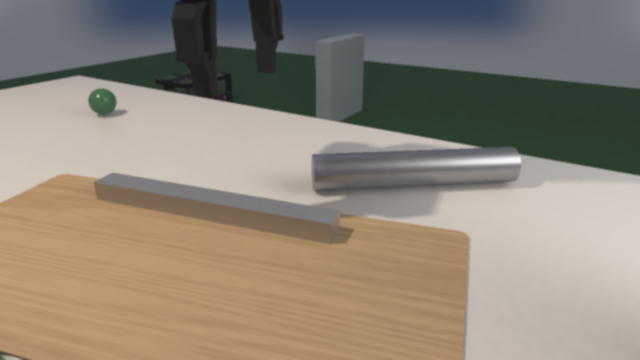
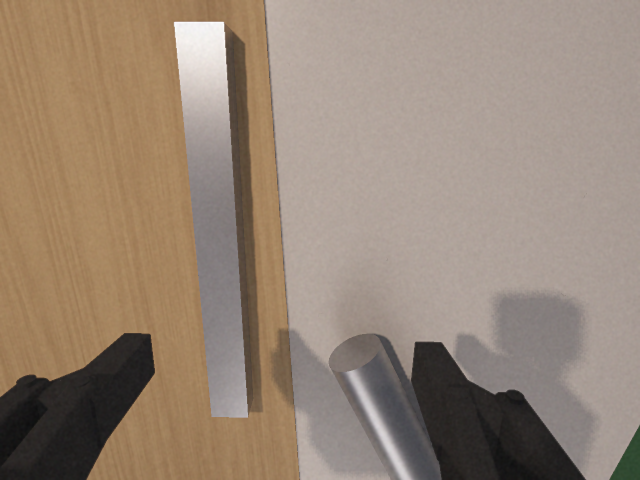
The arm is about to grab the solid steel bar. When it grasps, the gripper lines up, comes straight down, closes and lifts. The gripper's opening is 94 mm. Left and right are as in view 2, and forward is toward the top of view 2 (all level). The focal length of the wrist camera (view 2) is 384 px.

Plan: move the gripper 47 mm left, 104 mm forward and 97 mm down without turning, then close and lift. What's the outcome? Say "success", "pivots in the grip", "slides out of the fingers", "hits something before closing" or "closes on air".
pivots in the grip

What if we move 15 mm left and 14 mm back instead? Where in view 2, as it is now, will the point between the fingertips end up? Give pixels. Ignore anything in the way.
[242, 391]

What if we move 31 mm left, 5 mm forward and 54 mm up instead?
[115, 475]

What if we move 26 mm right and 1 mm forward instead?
[353, 355]

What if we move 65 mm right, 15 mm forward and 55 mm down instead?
[428, 267]

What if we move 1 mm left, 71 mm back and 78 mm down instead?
[299, 385]
